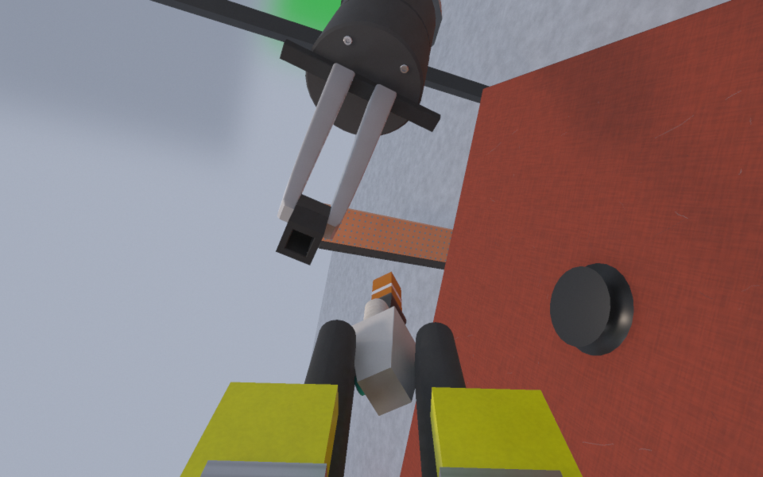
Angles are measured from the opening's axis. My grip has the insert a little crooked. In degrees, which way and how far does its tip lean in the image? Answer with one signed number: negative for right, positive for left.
-3°

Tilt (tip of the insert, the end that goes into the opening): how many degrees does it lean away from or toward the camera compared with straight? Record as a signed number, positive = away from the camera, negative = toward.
4°

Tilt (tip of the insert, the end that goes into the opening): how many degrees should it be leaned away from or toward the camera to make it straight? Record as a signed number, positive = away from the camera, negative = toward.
-4°

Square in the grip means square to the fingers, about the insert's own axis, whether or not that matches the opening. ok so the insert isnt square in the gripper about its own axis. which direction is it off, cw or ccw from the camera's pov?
ccw

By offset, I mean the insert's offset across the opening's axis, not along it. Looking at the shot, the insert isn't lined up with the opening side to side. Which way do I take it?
Left

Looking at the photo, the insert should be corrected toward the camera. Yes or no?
Yes

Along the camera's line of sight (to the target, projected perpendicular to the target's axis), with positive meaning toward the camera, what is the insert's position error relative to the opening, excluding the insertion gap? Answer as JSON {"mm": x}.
{"mm": -9}

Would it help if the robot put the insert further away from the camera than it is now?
No
